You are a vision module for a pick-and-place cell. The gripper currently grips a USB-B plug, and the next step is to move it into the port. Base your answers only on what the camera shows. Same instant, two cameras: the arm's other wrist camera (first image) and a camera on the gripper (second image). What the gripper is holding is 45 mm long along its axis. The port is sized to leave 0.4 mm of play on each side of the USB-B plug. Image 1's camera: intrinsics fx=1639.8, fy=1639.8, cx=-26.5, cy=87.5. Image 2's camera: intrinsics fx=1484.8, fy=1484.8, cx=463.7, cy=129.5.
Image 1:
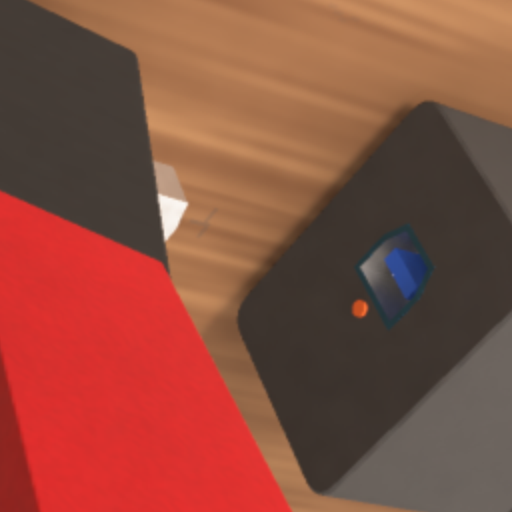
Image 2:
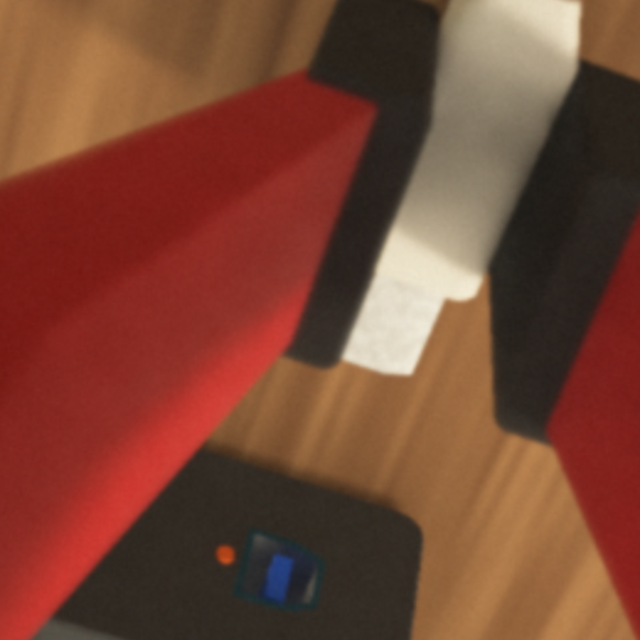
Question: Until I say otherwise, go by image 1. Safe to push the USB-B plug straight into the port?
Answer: Yes. It's lined up and straight, so push it straight in.
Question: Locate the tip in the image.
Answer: (163, 207)
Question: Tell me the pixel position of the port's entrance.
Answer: (395, 272)
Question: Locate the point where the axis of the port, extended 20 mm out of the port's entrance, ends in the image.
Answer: (270, 238)
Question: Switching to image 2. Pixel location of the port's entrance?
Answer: (281, 572)
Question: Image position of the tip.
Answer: (379, 348)
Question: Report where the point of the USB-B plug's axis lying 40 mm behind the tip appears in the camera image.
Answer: (518, 20)
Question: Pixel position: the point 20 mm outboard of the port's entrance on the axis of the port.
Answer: (332, 453)
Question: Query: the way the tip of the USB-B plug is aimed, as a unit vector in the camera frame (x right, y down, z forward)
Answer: [-0.34, 0.82, 0.46]
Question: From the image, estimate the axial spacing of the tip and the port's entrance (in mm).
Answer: 35.8 mm
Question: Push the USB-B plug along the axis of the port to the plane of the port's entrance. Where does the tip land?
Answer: (283, 573)
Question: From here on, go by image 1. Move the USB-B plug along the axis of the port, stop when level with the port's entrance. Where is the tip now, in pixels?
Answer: (397, 270)
